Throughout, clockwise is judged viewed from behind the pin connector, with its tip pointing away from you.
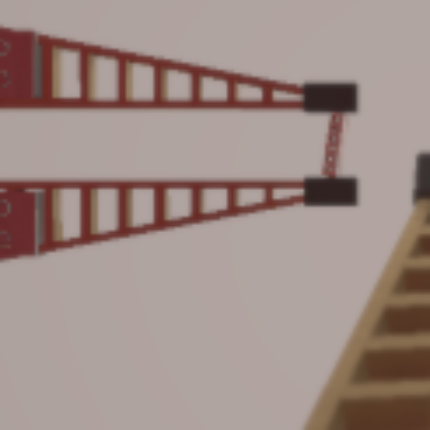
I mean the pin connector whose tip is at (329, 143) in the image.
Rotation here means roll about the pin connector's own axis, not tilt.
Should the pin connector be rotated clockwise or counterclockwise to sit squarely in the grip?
Clockwise

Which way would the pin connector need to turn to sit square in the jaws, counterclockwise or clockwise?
Clockwise
